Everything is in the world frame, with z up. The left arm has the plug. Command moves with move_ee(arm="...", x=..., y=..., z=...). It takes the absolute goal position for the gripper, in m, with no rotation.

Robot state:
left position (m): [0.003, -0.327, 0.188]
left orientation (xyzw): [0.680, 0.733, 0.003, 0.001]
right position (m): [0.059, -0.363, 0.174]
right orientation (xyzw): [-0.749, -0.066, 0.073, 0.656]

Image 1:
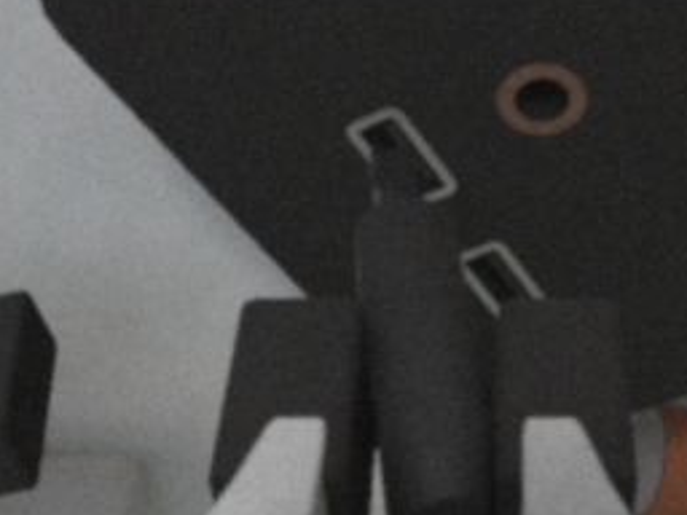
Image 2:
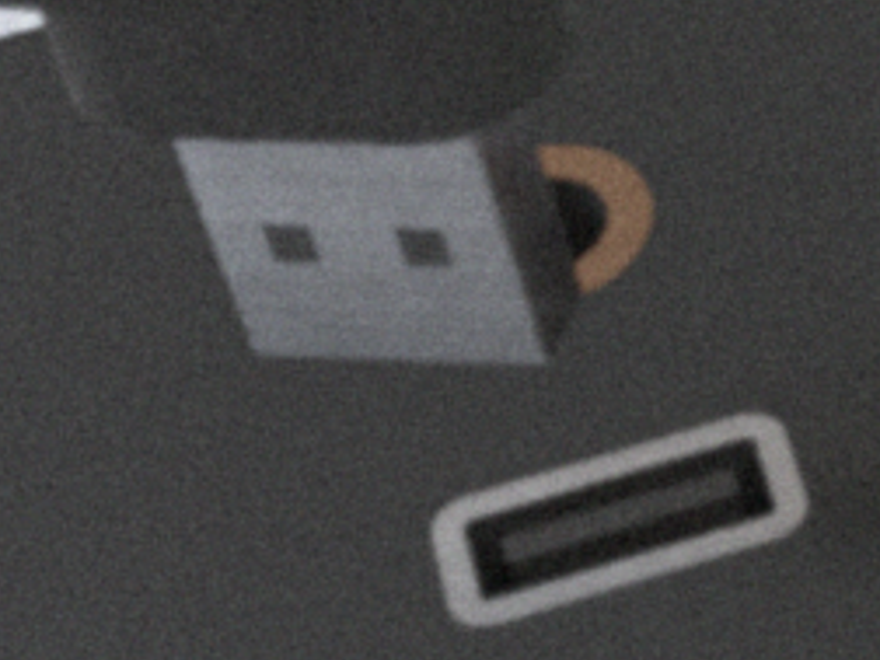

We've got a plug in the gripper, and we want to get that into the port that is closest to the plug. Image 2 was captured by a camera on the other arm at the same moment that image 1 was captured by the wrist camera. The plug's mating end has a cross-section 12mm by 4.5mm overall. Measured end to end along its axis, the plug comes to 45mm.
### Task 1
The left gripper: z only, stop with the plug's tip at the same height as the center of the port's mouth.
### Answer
move_ee(arm="left", x=0.003, y=-0.327, z=0.177)
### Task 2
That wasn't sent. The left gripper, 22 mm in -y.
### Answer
move_ee(arm="left", x=0.003, y=-0.349, z=0.188)
